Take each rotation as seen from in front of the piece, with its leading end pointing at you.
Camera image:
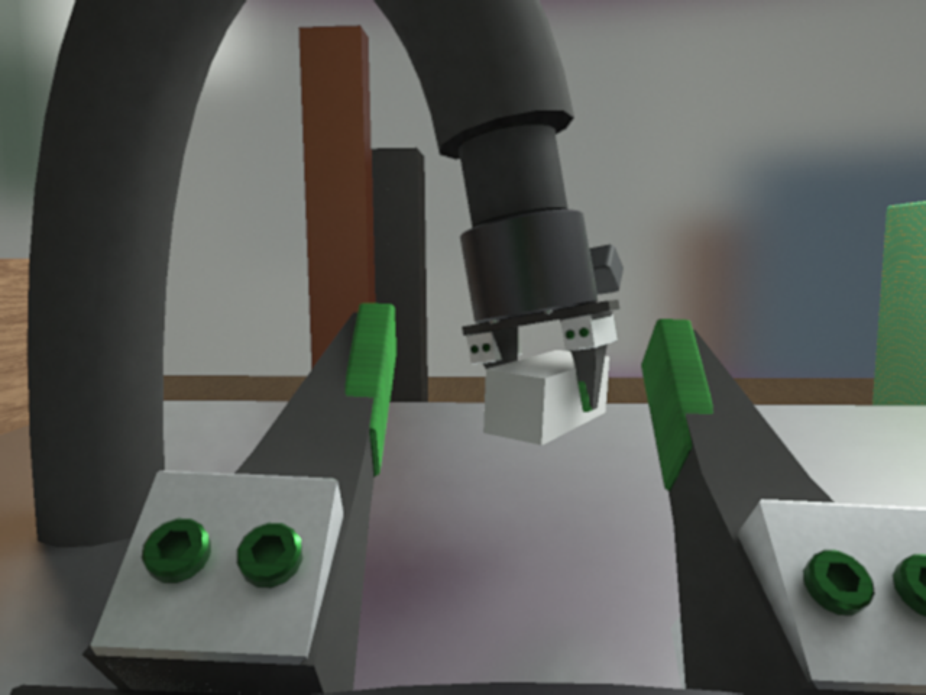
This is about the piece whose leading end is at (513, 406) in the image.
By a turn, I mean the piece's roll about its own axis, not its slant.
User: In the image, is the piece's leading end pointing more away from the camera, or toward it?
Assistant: Toward

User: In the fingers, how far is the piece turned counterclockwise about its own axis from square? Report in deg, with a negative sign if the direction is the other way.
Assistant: -14
